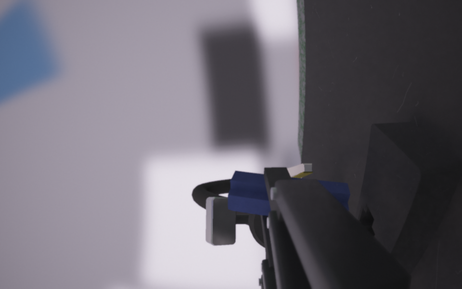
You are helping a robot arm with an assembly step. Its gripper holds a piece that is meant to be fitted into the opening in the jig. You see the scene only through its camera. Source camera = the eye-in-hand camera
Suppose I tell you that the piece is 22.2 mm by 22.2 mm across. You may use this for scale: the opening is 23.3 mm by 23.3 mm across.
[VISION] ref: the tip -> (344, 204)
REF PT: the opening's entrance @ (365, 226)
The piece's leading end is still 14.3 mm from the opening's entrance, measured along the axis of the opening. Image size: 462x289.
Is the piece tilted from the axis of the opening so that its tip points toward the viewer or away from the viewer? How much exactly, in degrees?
toward, 1 degree

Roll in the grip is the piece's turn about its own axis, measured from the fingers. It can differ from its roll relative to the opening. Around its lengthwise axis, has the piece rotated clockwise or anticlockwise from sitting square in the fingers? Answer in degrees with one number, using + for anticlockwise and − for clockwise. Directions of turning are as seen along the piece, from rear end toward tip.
0

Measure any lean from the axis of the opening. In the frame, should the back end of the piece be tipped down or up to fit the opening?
down

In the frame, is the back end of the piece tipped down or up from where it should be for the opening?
up

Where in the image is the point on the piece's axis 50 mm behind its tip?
(259, 194)

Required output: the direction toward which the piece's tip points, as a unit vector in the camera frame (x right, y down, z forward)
[0.96, 0.10, -0.24]

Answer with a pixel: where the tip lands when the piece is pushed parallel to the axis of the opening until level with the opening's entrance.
(366, 201)
